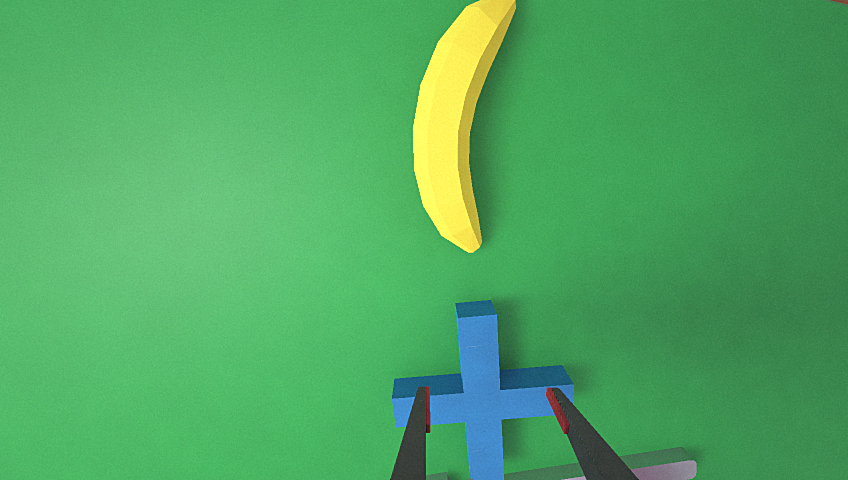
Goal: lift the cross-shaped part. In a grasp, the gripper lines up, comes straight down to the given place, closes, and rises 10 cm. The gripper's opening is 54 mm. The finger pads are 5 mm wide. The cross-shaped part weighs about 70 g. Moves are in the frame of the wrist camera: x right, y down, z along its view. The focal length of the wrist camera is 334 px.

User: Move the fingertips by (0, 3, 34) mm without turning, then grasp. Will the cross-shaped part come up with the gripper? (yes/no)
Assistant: no
